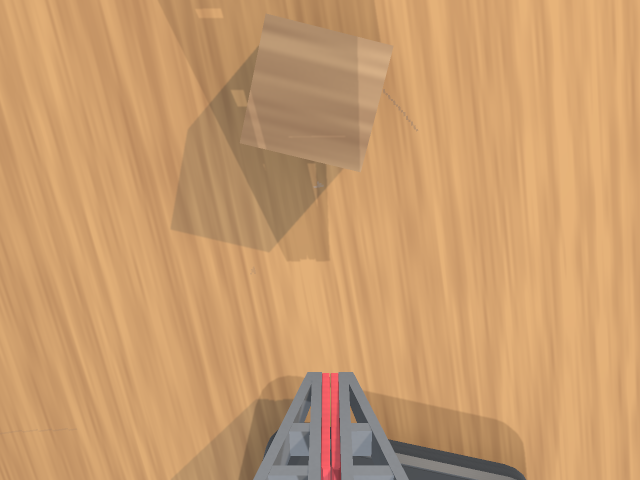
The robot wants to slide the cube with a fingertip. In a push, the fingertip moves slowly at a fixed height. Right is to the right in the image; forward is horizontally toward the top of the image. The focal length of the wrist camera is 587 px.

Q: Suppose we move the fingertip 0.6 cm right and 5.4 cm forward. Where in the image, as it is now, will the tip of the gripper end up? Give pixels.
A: [365, 129]

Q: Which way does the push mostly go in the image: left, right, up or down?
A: up

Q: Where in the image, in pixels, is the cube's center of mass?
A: [316, 93]

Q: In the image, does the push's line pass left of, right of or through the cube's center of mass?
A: Right of it

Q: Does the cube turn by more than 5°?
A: Yes
